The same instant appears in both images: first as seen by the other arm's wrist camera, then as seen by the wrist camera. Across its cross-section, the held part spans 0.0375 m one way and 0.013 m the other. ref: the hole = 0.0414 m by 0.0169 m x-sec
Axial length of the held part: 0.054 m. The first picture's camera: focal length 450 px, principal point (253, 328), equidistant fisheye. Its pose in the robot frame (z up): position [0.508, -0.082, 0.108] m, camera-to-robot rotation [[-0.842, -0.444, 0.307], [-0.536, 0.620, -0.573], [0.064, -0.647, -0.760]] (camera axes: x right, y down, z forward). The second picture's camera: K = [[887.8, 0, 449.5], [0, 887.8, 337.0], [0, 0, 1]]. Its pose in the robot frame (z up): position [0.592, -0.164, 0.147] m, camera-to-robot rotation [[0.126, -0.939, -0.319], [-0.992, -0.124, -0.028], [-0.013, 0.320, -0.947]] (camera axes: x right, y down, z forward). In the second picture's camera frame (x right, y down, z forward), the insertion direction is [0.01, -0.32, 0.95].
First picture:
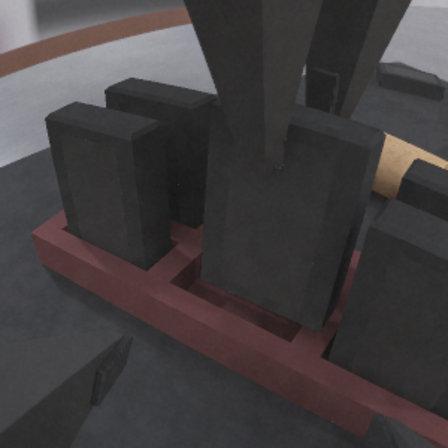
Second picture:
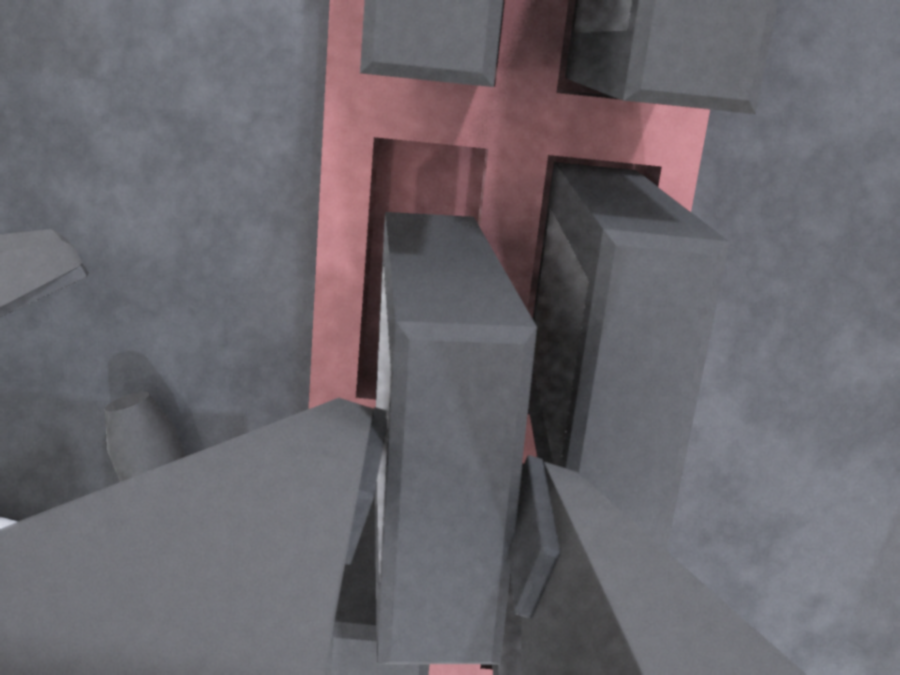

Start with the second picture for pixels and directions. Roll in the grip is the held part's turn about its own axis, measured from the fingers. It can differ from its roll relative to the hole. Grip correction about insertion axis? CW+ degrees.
+15°
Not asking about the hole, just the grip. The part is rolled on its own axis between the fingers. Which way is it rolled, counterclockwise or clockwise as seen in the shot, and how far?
Counterclockwise, 15°
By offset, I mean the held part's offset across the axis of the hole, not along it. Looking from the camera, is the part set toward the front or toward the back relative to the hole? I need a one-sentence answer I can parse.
It is set toward the back.
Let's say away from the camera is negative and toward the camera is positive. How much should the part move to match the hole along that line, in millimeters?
+8 mm
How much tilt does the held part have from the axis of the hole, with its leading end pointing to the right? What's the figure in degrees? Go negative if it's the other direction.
-6
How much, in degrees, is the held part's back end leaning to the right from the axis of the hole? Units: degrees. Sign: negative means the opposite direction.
6
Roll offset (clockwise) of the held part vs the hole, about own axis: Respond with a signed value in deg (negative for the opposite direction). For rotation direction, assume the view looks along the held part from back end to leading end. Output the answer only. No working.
-2
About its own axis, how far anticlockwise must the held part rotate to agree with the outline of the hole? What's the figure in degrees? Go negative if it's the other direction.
-2
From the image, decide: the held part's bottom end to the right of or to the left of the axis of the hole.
right
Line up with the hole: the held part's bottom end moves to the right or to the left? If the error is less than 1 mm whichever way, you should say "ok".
left
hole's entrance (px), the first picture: (242, 293)
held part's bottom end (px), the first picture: (267, 295)
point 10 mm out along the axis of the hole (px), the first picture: (243, 268)
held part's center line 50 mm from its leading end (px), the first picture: (297, 128)
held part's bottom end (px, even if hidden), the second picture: (421, 332)
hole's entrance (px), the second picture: (418, 279)
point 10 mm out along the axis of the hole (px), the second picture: (415, 297)
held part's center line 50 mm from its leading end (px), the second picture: (449, 491)
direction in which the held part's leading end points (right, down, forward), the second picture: [-0.09, -0.33, 0.94]
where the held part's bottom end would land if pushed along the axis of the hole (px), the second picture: (422, 328)
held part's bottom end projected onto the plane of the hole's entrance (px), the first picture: (267, 301)
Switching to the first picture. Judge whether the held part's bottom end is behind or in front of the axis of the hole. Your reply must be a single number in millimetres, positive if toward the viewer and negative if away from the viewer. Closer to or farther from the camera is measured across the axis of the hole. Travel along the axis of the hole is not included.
2
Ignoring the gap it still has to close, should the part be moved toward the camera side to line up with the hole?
No
